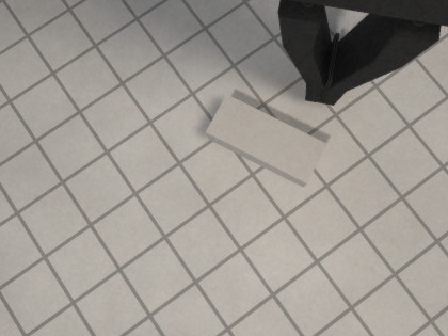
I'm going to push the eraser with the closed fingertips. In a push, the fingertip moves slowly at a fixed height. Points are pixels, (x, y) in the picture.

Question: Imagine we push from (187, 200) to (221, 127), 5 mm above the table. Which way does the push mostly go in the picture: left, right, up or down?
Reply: up

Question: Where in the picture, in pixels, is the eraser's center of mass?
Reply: (265, 141)

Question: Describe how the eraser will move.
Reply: It slides, and turns clockwise by about 35° (seen from above).
